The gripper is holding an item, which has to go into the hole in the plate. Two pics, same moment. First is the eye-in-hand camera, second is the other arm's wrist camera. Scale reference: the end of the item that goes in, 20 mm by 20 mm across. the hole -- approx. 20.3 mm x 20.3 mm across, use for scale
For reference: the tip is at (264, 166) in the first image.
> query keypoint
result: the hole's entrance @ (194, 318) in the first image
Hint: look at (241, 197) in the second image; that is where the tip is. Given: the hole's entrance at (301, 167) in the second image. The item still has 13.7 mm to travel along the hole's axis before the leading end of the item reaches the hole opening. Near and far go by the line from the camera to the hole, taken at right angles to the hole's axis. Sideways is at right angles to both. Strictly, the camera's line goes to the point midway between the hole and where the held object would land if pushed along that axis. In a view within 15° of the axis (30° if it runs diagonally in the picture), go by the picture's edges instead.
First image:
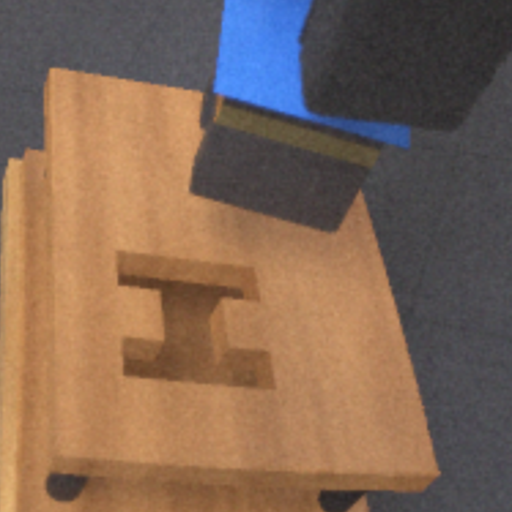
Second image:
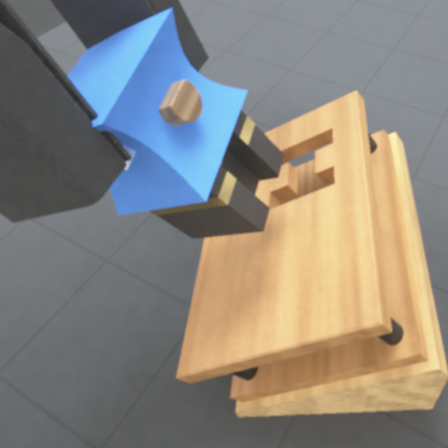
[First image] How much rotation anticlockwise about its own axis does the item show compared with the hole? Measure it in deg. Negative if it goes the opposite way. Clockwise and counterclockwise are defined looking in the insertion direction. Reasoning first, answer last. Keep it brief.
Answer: Across its tip, its midline runs from (197, 147) to (330, 185)
Matched to the hole, that would run from (197, 158) to (328, 174)
So it's rolled about 13° clockwise
Final answer: -13
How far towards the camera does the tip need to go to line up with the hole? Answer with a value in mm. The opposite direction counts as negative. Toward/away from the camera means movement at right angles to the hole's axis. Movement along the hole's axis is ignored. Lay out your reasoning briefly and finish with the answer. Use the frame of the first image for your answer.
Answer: The first image: tip at (264, 166), hole at (194, 318)
The second image: tip at (241, 197), hole at (301, 167)
Let g be the gap along the axis, d the offset away from the first image's camera, and s the offset to the right in the first image
s ≈ -1.4 mm
In the first image it looks 22.3 mm out along the axis: 0.66 g + 0.75 d + 0.01 s = 22.3
In the second image it looks 4.7 mm out along the axis: 0.79 g - 0.3 d + 0.54 s = 4.7
Solving: g = 13.6 mm, d = 17.7 mm
Final answer: 17.7
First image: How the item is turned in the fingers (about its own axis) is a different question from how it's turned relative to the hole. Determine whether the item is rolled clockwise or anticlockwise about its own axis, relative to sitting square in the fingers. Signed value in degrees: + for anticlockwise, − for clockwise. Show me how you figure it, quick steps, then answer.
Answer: Across its tip, its midline runs from (197, 147) to (330, 185)
Square in the fingers, that would run from (197, 154) to (329, 178)
So it's rolled about 9° clockwise
Final answer: -9
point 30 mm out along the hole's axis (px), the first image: (281, 159)
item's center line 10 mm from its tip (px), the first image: (289, 110)
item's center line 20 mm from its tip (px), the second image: (180, 148)
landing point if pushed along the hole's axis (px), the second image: (275, 226)
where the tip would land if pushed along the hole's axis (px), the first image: (230, 232)
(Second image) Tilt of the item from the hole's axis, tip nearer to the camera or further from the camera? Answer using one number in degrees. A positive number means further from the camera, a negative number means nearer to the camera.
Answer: 3
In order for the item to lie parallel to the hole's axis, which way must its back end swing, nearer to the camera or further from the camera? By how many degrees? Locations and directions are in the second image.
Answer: 3° further
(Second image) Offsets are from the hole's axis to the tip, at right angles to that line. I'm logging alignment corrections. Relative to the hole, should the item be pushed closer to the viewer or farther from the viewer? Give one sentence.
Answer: It should be pushed farther from the viewer.
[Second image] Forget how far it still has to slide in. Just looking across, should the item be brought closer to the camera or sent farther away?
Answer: farther away
